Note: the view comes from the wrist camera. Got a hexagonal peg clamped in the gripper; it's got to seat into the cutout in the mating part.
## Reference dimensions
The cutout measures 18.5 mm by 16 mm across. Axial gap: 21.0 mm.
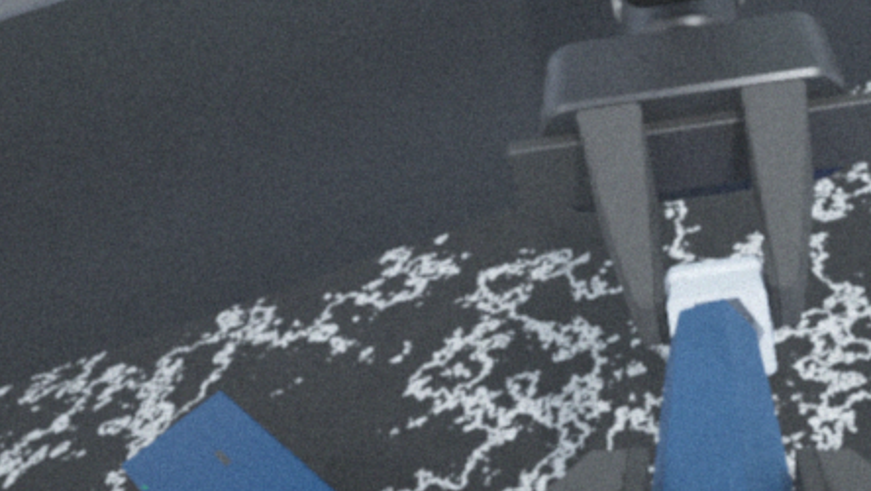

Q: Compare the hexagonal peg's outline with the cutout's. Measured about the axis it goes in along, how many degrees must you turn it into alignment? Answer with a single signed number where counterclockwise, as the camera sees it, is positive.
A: -7.2 degrees
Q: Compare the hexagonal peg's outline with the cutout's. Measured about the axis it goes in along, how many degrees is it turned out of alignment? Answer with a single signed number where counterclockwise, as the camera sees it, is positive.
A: +7.2 degrees
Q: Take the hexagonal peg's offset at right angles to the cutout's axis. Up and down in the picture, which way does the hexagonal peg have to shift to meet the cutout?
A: Down
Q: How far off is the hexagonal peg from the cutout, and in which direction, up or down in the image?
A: 4.3 mm up
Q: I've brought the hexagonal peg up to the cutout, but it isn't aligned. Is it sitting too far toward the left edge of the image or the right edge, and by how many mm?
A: The left edge, 2.4 mm
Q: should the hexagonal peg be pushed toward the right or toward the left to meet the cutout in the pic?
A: toward the right
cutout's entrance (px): (721, 336)
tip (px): (712, 342)
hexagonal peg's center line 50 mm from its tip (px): (716, 436)
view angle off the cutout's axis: 14.4 degrees
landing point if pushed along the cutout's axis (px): (710, 316)
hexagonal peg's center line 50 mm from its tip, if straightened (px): (716, 436)
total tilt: 0.0 degrees
